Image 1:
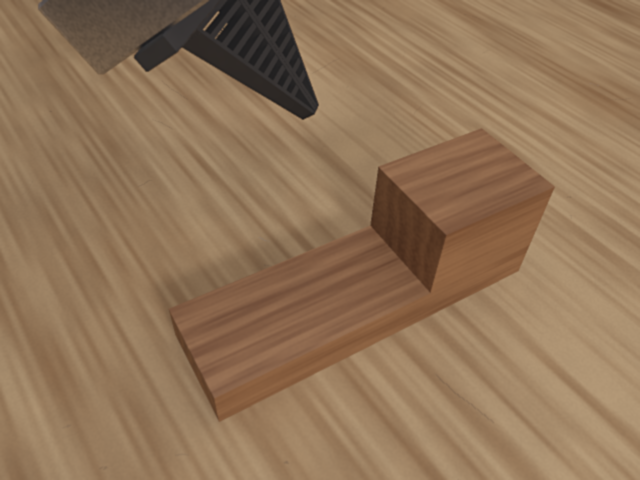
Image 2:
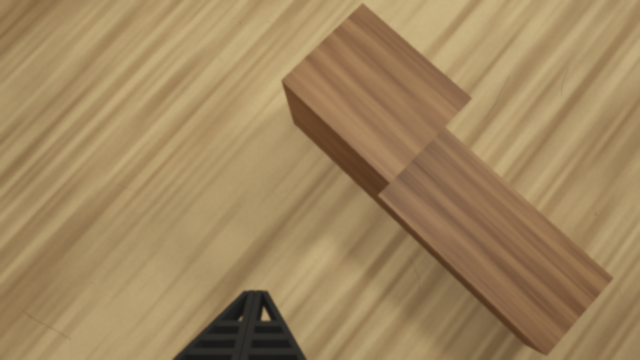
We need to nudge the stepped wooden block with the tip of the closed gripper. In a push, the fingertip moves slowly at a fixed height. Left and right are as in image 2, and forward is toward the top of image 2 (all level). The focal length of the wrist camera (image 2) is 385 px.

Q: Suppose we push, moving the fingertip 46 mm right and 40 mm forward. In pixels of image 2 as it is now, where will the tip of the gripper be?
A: (406, 163)

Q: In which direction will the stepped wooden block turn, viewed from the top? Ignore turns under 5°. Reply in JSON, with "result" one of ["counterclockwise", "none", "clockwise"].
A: {"result": "none"}

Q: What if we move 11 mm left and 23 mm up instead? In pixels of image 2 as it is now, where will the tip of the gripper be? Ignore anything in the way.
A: (193, 311)

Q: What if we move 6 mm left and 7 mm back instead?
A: (235, 322)

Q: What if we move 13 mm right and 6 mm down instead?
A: (301, 294)
